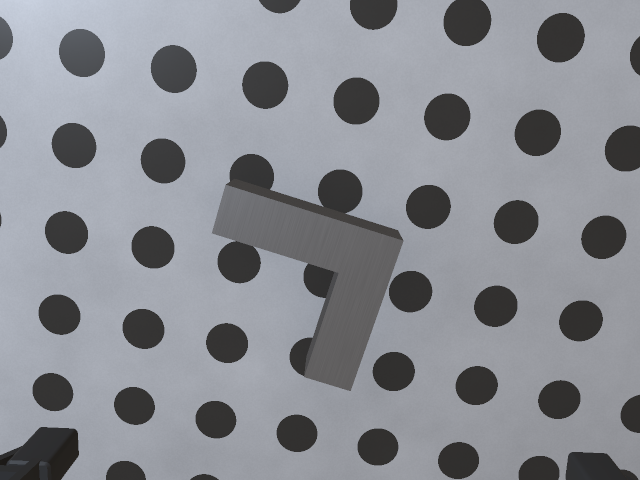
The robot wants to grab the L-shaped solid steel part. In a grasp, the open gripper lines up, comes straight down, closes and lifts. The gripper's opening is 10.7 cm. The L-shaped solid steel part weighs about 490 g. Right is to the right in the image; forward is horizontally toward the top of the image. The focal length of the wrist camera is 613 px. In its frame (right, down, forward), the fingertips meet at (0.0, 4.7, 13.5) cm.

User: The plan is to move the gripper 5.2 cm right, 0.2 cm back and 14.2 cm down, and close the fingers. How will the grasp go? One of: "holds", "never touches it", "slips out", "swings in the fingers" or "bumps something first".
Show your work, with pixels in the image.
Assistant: Open fingertips: (325, 279) and (567, 290)
Their height above the table: 0.8 cm
Way in: clear.
The fingers overlap it by 1.5 cm from their tips.
Width at the pads: 2.1 cm
Once gripped, the pads press on it head-on.
Weight: about 490 g
Center of mass: (322, 268), 1.6 cm horizontally from the middle of where it's gripped
The pads can hold that.
Answer: holds
